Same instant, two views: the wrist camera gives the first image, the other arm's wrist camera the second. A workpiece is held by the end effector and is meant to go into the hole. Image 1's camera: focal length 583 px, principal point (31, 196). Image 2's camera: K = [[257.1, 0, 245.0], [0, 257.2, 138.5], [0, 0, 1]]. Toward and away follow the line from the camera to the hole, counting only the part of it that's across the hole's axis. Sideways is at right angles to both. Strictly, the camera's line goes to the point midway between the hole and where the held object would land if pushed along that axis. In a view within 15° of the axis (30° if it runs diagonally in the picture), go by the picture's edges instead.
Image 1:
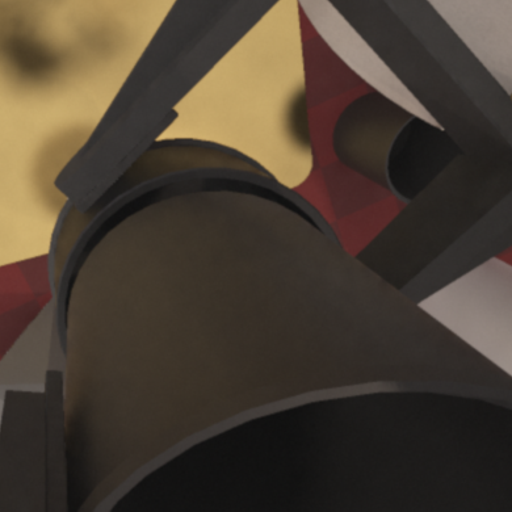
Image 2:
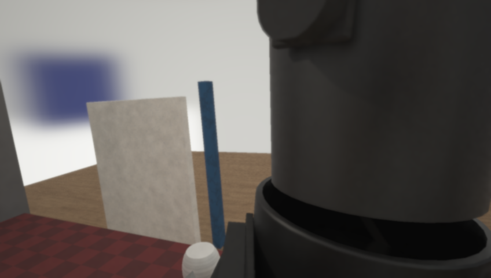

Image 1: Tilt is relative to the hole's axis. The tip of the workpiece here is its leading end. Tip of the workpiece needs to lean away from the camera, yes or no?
Yes
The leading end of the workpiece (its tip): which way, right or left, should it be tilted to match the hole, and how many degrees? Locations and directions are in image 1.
Left, 3°
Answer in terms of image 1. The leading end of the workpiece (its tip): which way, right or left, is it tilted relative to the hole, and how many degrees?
Right, 3°
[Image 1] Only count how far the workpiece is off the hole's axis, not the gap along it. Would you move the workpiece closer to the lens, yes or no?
No
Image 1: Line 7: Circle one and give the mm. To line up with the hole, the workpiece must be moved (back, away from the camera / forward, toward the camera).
Back, away from the camera, 0.9 mm
